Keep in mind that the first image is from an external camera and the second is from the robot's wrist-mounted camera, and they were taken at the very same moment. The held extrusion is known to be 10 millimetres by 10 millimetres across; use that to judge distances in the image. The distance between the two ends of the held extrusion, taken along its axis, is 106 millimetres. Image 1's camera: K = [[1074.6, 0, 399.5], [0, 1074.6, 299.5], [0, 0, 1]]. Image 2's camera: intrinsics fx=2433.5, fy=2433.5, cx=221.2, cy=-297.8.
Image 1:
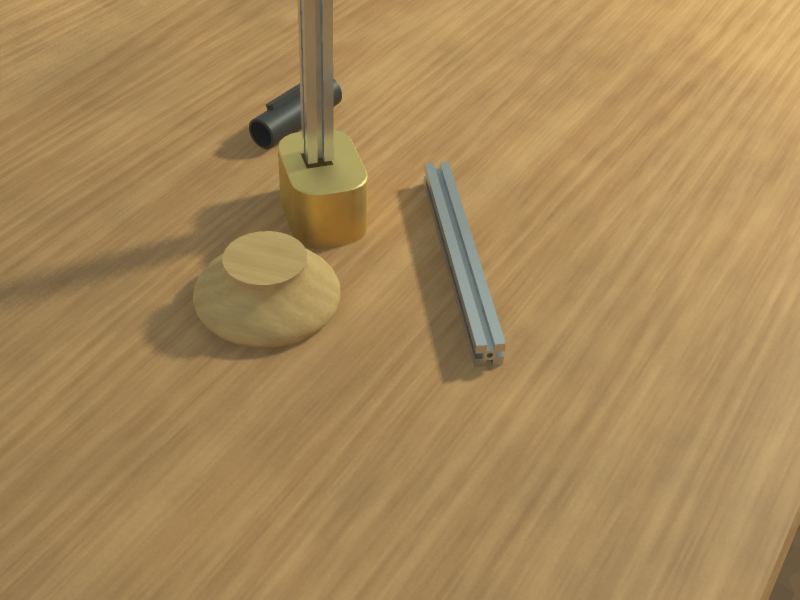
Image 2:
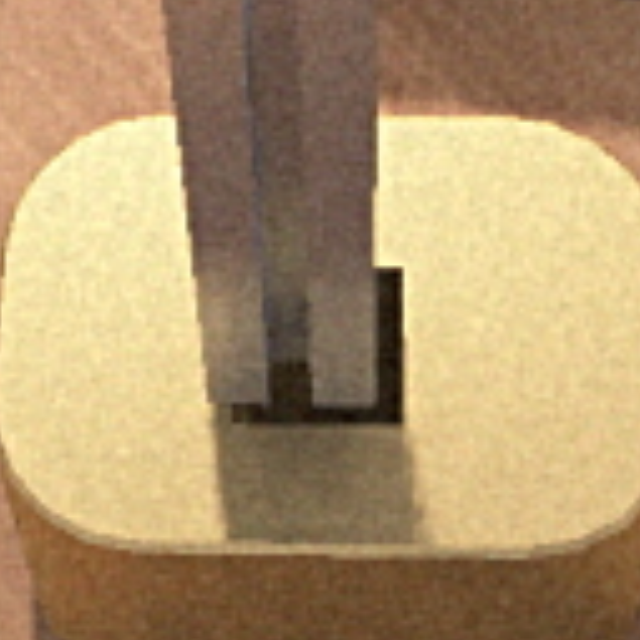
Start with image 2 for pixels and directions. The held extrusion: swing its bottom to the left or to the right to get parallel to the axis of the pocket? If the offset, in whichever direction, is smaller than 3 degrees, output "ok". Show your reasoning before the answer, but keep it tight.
Bottom at x=291, y=326
30 mm back along its center line: x=279, y=68
If it were straight, that would be at x=277, y=69
The difference has a component of 1.7 px to the right
At about 19.35 px/mm, that's 1.7 / 19.35 = 0.1 mm
Its upper end leans asin(0.1 / 30) = 0° that way
Answer: ok
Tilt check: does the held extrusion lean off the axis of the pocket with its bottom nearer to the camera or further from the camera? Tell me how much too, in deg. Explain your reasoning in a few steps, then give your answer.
Bottom at x=291, y=326
30 mm back along its center line: x=279, y=68
If it were straight, that would be at x=277, y=69
The difference has a component of 1.1 px further from the camera
At about 16.72 px/mm, that's 1.1 / 16.72 = 0.1 mm
Its upper end leans asin(0.1 / 30) = 0° that way
Answer: 0 degrees
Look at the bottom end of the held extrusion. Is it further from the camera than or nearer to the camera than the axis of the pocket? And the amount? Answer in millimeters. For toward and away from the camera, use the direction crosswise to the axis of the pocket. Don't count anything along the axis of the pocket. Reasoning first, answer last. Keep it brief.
Image 2: bottom at x=291, y=326, pocket at x=319, y=344
Image 1: bottom at x=317, y=154, pocket at x=316, y=159
Let g be the gap along the axis, d the offset away from image 2's camera, and s the offset to the right in image 2
s ≈ -1.6 mm
In image 2 it looks 1.1 mm out along the axis: 0.42 g + 0.91 d + 0.01 s = 1.1
In image 1 it looks 1.6 mm out along the axis: 0.82 g + 0.16 d - 0.54 s = 1.6
Solving: g = 0.7 mm, d = 0.9 mm
Answer: 0.9 mm further
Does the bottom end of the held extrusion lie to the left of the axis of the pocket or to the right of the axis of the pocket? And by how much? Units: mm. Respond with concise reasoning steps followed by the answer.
Bottom at x=291, y=326, pocket at x=319, y=344
Gap along the axis ≈ 0.7 mm
Pushed straight in, it lands at x=292, y=332
Its miss has a component of 26.9 px to the left
Scale that way ≈ 16.34 px/mm
Offset = 26.9 / 16.34 = 1.6 mm
Answer: 1.6 mm left
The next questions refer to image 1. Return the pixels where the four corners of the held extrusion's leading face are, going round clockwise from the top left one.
x=301, y=149, x=327, y=145, x=333, y=160, x=308, y=164
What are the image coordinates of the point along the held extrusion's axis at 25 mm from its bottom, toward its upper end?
x=316, y=97
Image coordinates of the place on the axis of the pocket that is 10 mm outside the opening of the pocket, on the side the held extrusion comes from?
x=316, y=136
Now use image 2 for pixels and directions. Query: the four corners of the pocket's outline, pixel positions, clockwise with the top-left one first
x=237, y=265, x=403, y=267, x=405, y=426, x=232, y=424
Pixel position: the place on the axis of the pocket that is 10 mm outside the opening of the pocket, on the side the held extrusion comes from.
x=316, y=268
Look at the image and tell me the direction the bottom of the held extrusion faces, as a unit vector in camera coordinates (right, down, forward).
[0.04, 0.64, 0.77]
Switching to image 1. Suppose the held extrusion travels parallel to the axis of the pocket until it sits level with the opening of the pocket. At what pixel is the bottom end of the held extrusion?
x=317, y=156
